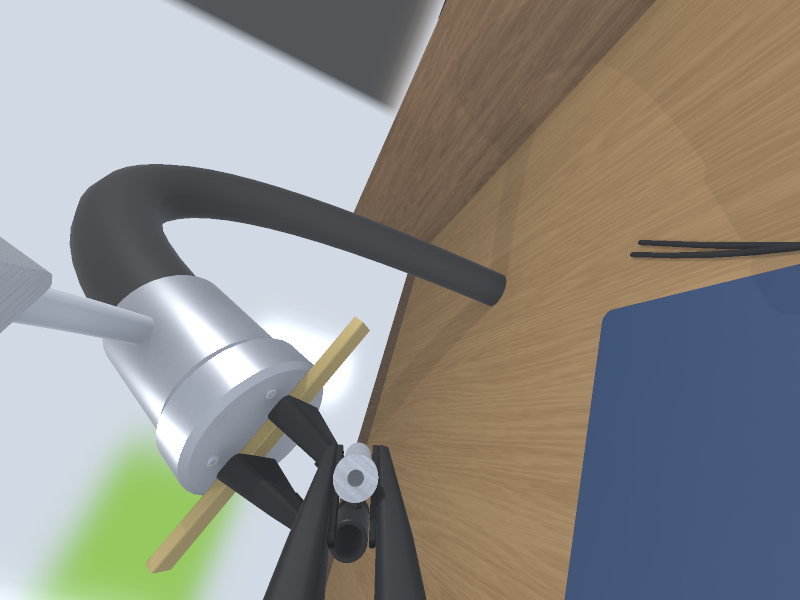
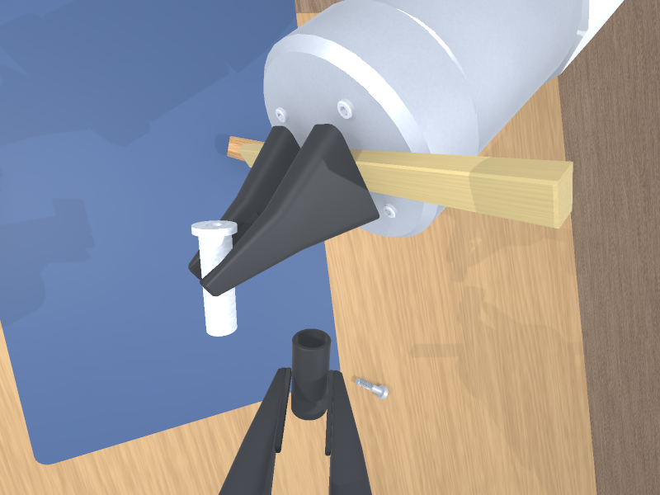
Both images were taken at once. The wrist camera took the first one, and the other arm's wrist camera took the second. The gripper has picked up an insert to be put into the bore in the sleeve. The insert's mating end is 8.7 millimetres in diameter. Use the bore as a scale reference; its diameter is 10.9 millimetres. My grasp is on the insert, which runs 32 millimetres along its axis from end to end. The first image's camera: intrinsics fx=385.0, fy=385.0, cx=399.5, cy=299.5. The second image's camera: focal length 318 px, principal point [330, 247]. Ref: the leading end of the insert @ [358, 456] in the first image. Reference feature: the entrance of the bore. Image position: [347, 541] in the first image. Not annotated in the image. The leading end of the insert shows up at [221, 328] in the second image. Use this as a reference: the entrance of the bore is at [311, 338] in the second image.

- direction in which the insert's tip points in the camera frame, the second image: [-0.03, 0.96, 0.28]

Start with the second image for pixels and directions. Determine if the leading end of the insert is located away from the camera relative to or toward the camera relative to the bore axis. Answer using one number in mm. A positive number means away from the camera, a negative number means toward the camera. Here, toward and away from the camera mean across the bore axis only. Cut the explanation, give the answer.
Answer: -10.7

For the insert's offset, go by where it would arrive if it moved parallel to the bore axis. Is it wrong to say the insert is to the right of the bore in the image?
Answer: Yes

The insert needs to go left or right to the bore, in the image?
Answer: Right
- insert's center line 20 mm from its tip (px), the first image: [356, 468]
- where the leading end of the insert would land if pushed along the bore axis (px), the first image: [359, 449]
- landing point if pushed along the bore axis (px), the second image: [224, 364]

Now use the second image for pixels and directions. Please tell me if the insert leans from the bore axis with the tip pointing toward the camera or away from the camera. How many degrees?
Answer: 1.7° toward

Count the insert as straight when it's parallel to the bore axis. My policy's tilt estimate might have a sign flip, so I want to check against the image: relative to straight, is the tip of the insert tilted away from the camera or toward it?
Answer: The tip is tilted toward the camera.
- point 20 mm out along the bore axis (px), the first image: [342, 567]

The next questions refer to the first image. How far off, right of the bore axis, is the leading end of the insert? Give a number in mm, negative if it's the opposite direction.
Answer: 3.6

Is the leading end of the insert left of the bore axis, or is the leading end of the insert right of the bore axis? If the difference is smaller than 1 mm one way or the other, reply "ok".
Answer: right
